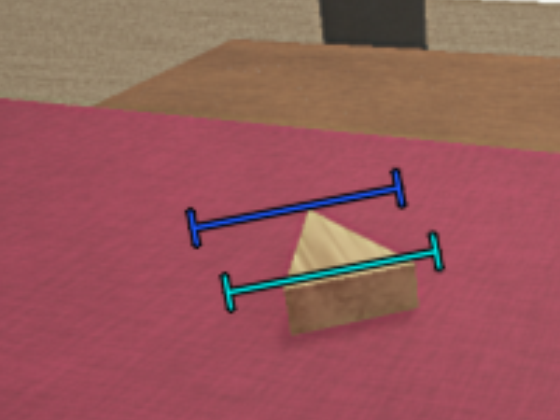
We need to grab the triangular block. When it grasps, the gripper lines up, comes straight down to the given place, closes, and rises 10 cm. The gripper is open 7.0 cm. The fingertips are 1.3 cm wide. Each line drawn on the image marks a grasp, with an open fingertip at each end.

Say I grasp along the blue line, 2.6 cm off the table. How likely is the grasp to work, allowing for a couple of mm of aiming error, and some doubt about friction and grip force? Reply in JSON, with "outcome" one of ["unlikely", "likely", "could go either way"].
{"outcome": "unlikely"}
